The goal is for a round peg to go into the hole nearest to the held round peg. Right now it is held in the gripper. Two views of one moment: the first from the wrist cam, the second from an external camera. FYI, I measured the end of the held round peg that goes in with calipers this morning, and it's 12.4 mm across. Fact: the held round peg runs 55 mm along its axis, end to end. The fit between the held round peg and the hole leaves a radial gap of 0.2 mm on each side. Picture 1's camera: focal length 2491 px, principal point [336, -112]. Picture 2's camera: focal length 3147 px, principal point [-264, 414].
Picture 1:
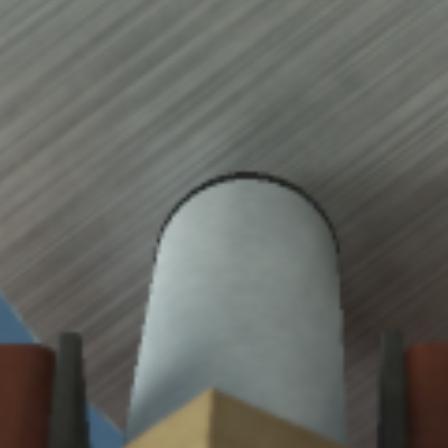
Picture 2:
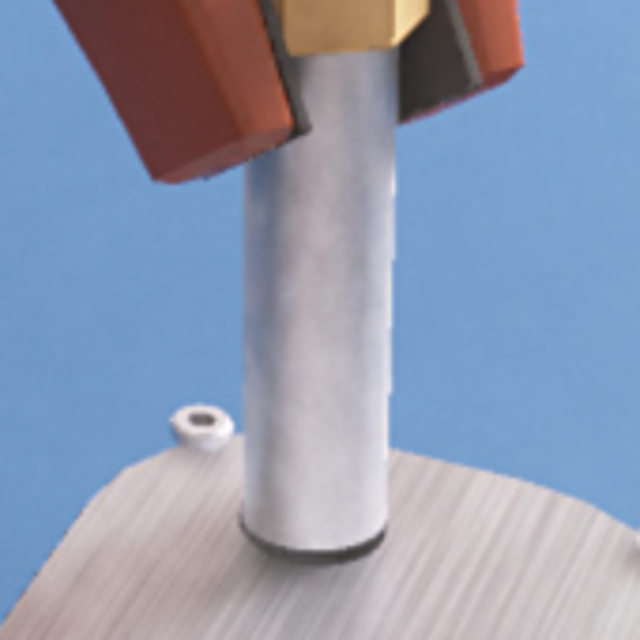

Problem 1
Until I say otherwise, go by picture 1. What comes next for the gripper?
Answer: Tilt the round peg's rear end 7° toward the top of the picture, pivoting on its tip. Then push it straight in.
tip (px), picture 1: [247, 267]
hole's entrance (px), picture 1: [247, 265]
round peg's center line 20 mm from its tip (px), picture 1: [240, 369]
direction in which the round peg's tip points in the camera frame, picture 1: [-0.02, -0.16, 0.99]
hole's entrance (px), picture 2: [312, 523]
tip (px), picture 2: [313, 515]
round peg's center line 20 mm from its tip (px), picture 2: [316, 309]
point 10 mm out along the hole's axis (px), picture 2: [321, 428]
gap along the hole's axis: 1 mm
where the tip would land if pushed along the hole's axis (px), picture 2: [312, 523]
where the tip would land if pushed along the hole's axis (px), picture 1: [247, 264]
